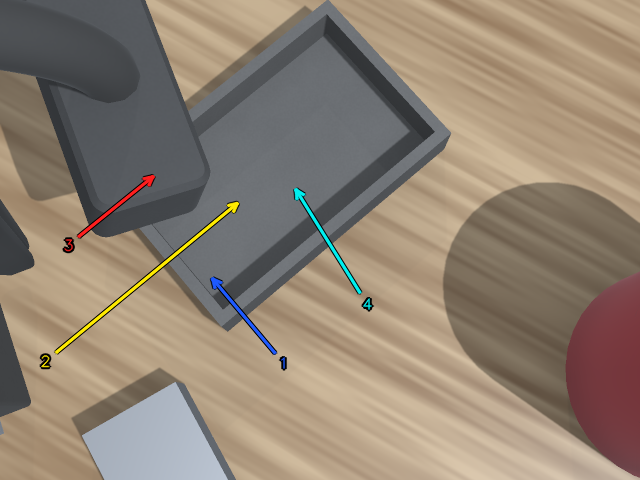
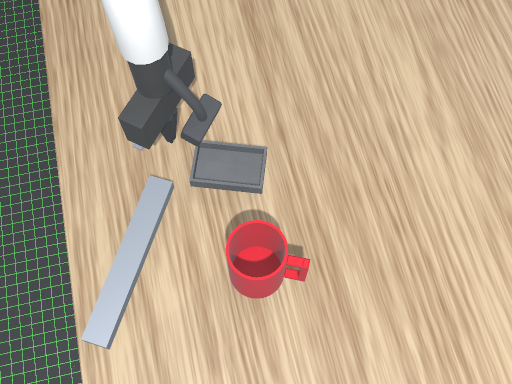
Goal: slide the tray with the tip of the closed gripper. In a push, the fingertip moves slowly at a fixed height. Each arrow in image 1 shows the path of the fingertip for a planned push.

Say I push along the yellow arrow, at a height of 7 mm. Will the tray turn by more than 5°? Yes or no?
No

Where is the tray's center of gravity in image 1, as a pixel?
(278, 167)
